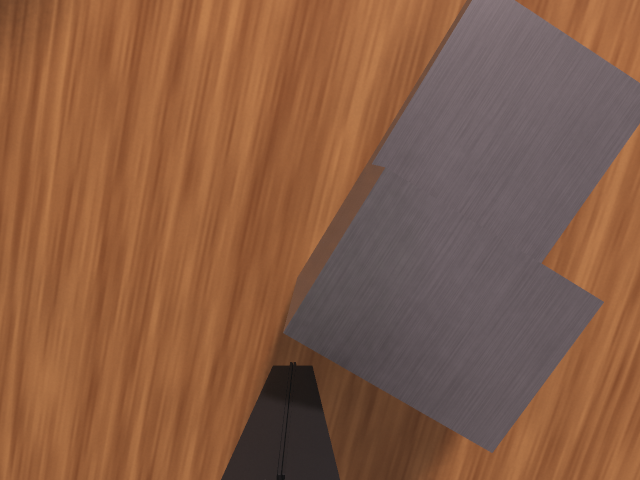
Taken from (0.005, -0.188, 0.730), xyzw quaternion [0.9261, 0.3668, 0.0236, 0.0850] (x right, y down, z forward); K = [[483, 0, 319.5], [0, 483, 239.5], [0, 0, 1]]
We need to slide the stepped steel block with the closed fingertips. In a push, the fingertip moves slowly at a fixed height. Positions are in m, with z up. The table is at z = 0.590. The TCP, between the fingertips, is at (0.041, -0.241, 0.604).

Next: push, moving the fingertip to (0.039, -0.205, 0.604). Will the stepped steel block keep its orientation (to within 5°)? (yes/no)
yes

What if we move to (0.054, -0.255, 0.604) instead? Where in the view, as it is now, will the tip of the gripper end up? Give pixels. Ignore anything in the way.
(294, 449)
